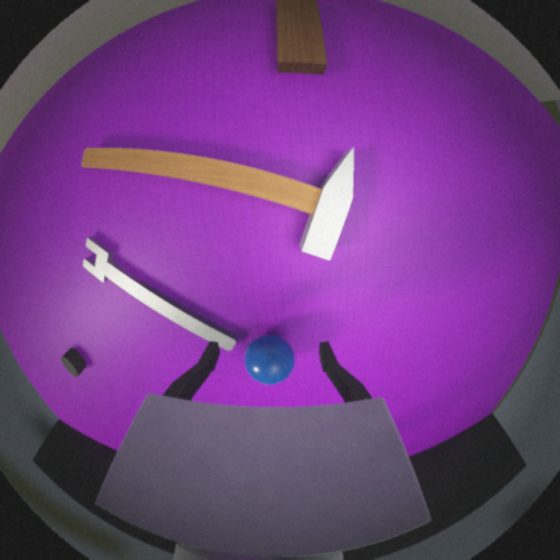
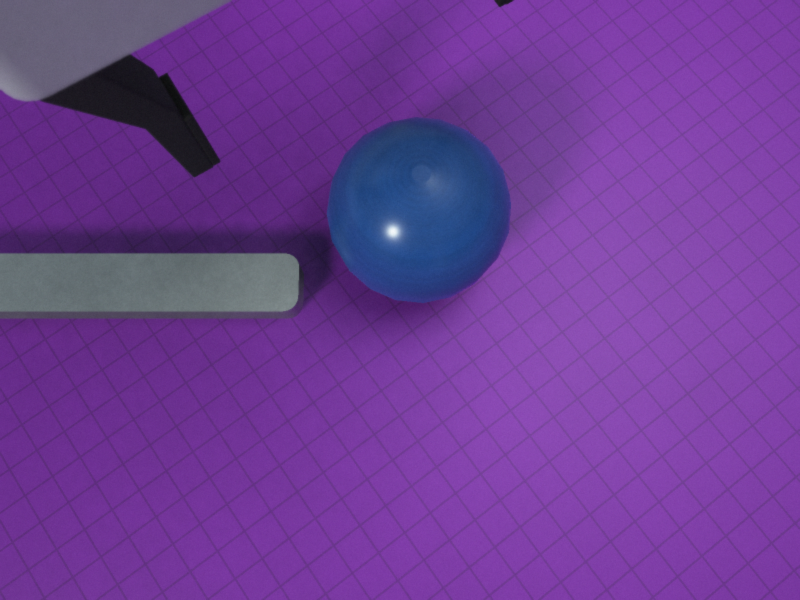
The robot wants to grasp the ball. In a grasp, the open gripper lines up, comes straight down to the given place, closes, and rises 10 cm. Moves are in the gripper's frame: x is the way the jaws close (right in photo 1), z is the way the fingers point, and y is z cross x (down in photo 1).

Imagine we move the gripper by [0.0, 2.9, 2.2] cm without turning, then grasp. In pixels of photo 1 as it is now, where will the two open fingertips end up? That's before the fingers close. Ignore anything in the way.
[229, 356] and [311, 356]

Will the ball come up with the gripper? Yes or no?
Yes

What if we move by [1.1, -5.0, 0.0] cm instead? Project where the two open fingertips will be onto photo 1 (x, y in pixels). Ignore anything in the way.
[224, 289] and [339, 288]

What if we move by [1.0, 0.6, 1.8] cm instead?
[236, 340] and [326, 339]
